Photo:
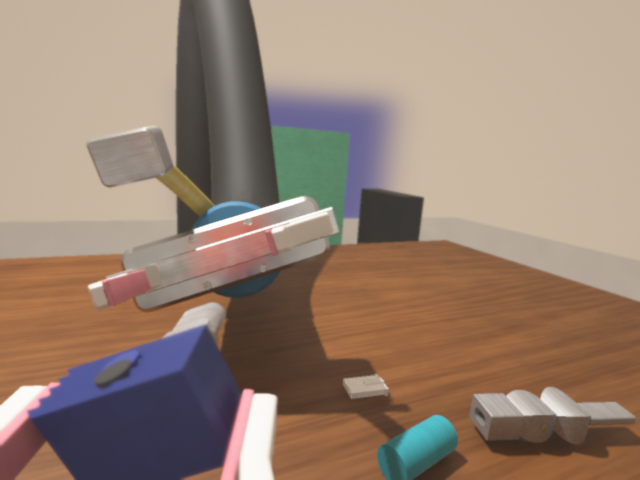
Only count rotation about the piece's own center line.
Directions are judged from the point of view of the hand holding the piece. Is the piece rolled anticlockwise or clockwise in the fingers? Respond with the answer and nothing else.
Anticlockwise
